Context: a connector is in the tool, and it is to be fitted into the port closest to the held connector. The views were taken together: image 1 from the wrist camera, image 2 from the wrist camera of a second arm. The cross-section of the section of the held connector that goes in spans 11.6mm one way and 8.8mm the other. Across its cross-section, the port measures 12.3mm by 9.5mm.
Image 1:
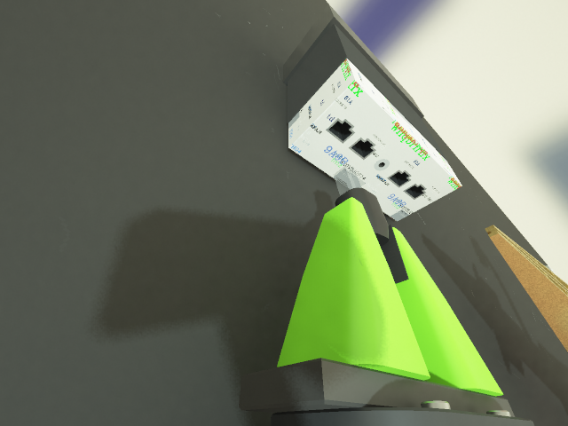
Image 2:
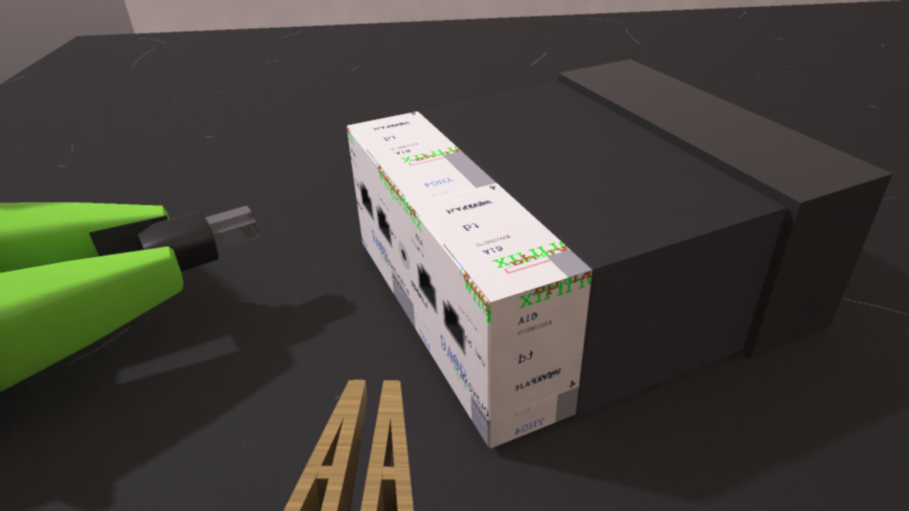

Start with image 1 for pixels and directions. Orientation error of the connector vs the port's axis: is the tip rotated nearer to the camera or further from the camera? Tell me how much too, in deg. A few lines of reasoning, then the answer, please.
Tip at (346, 175)
10 mm back along its center line: (352, 191)
If it were straight, that would be at (349, 190)
The difference has a component of 1.9 px further from the camera
At about 1.56 px/mm, that's 1.9 / 1.56 = 1.2 mm
Its rear end leans asin(1.2 / 10) = 7° that way, so its tip points nearer to the camera
Answer: nearer, 7°
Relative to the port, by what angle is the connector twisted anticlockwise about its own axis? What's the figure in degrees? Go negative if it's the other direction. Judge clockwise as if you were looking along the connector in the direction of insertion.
-2
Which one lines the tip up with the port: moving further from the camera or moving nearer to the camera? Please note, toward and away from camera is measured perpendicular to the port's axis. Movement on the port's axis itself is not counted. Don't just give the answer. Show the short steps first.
Image 1: tip at (346, 175), port at (340, 131)
Image 2: tip at (252, 221), port at (366, 201)
Let g be the gap along the axis, d the offset away from image 1's camera, and s the offset to the right in image 1
s ≈ -1.9 mm
In image 1 it looks 19.6 mm out along the axis: 0.56 g + 0.83 d + 0.01 s = 19.6
In image 2 it looks 40.3 mm out along the axis: 0.98 g - 0.1 d - 0.19 s = 40.3
Solving: g = 40.4 mm, d = -3.6 mm
Answer: further
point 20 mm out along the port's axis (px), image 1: (345, 152)
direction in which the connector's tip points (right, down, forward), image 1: [-0.12, -0.81, 0.58]
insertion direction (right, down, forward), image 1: [0.01, -0.76, 0.64]
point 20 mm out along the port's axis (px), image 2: (313, 214)
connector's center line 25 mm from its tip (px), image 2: (179, 244)
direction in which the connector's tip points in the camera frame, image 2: [0.84, -0.32, 0.44]
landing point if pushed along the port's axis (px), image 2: (363, 195)
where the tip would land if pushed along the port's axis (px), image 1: (336, 126)
